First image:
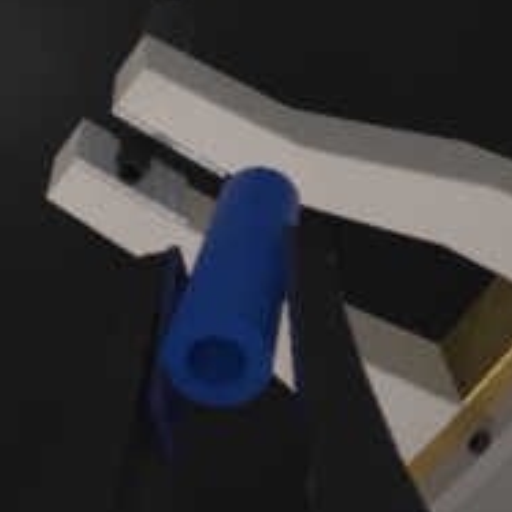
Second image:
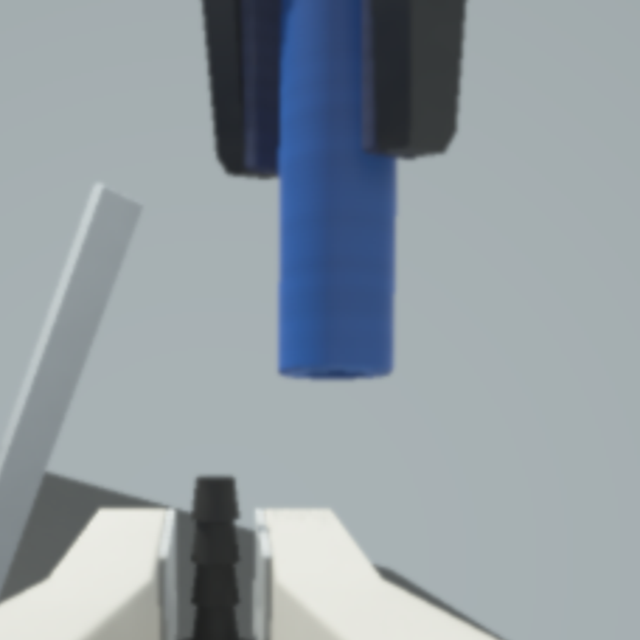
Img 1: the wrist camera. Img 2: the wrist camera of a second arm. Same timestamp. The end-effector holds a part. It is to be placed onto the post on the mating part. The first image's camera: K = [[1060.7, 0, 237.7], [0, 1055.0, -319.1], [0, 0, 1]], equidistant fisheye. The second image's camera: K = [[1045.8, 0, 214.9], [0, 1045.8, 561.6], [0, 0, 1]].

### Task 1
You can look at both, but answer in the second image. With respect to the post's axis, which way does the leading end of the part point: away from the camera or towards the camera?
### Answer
towards
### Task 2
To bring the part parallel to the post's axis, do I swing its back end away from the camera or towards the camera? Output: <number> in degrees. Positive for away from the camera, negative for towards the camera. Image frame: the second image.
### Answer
-7
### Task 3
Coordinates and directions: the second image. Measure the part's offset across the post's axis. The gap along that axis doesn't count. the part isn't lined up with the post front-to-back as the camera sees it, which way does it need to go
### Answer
back, away from the camera
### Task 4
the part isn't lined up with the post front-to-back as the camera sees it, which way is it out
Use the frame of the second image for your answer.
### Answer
forward, toward the camera
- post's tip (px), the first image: (130, 172)
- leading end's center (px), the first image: (259, 201)
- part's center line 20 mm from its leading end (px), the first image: (245, 256)
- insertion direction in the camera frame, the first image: [0.01, 0.05, 1.00]
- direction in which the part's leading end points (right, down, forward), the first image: [0.11, 0.12, 0.99]
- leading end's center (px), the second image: (335, 374)
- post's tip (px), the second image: (215, 477)
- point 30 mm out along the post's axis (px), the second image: (215, 208)
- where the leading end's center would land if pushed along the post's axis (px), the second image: (332, 495)
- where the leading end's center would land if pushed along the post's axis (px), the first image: (259, 169)
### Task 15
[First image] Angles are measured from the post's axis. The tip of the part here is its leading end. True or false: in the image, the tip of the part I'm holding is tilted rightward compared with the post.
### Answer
True
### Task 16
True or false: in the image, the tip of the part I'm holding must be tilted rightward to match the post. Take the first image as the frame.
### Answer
False
